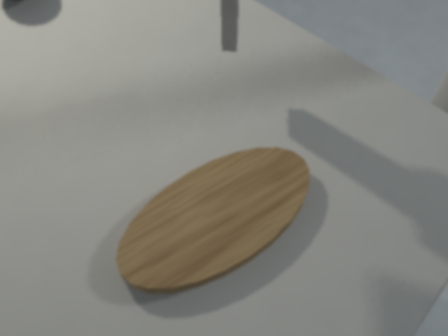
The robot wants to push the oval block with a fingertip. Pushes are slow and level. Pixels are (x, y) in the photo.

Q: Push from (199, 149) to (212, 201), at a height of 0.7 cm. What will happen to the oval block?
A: It slides along with almost no turn.
